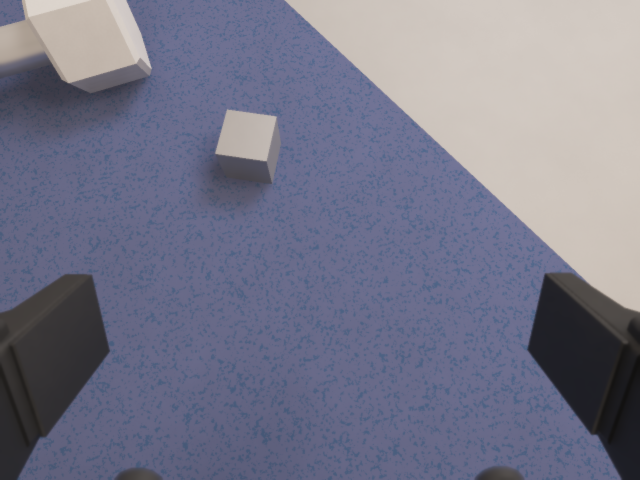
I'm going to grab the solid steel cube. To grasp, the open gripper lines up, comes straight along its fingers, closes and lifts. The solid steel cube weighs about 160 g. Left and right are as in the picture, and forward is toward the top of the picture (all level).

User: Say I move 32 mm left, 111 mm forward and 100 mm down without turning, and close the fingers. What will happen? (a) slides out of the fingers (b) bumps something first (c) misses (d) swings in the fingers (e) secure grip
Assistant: e

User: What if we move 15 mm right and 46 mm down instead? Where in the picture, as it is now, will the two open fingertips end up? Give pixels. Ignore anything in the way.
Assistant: (209, 331) and (512, 330)

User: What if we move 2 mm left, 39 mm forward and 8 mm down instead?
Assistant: (128, 185) and (492, 184)
